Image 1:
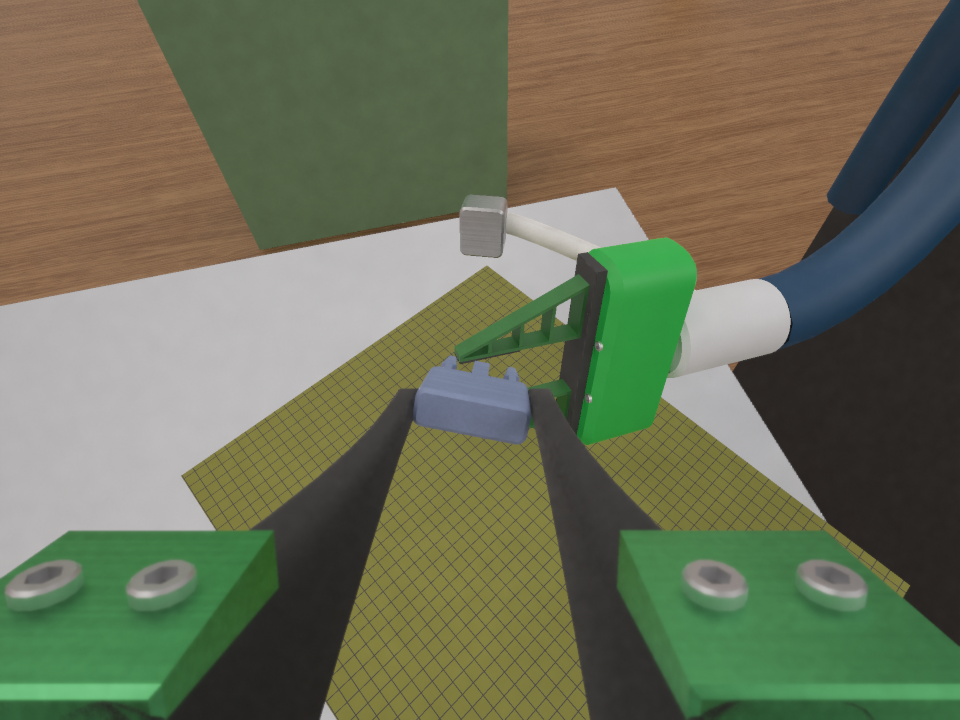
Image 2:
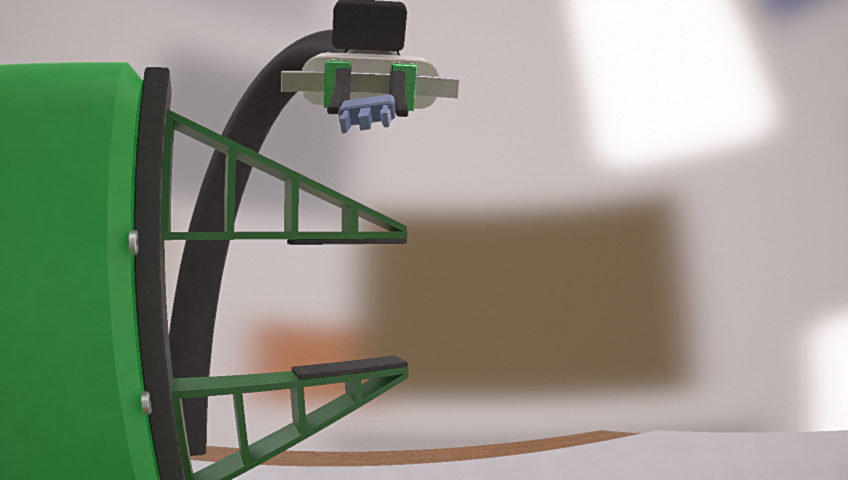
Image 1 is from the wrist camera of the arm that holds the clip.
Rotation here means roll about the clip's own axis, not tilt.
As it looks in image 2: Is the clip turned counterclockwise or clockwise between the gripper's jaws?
Counterclockwise
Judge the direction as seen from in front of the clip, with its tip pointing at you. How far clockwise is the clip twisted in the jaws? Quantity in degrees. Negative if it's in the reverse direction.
-11
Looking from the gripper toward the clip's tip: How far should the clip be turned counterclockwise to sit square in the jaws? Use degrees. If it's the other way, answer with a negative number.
11
